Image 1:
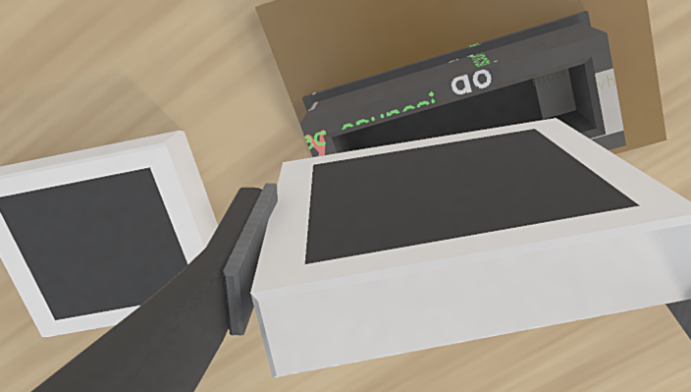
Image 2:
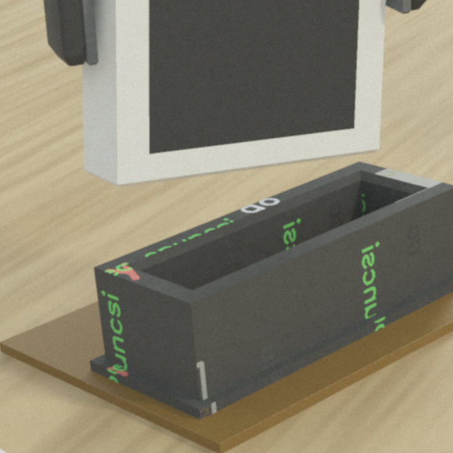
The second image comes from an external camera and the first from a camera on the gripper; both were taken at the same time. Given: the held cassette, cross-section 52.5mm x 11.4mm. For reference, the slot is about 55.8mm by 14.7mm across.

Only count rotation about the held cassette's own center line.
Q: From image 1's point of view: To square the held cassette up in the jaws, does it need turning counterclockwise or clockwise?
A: clockwise
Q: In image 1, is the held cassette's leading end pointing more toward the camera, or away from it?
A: away
